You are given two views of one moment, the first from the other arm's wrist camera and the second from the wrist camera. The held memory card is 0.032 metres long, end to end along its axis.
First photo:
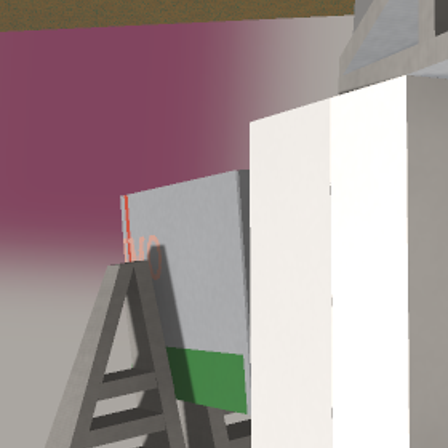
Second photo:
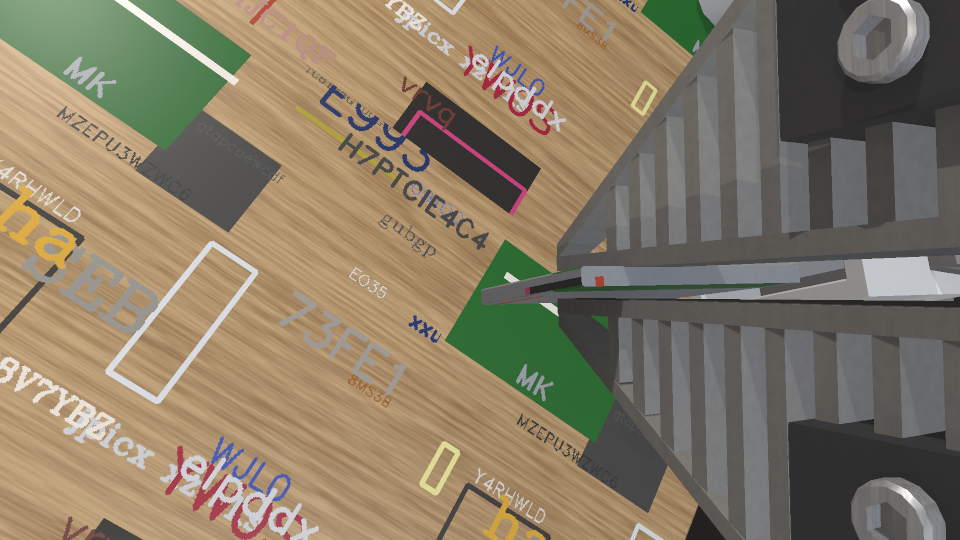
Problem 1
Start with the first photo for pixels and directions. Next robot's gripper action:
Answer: Roll the held memory card 4° counterclockwise, as seen from its rear end. Then guide it straight in.
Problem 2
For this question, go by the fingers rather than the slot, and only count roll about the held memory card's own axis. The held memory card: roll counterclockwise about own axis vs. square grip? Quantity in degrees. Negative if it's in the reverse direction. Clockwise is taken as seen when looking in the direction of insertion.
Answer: 5
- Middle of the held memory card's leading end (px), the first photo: [254, 292]
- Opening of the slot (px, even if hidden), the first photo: [291, 291]
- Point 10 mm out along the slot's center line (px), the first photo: [242, 291]
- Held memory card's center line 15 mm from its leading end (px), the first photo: [191, 292]
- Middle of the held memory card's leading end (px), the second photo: [727, 284]
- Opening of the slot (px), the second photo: [764, 283]
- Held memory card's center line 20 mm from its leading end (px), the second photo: [608, 286]
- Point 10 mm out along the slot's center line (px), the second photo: [711, 284]
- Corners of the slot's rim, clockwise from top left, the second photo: [701, 287], [840, 254], [844, 278], [703, 307]
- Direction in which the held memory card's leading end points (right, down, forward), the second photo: [0.90, -0.01, 0.44]
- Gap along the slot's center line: 7.3 mm
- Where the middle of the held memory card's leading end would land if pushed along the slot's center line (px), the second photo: [765, 283]
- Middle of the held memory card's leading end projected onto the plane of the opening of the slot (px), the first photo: [291, 292]
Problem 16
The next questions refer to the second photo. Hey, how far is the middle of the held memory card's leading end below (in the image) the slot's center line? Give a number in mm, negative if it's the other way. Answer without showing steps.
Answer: 0.0
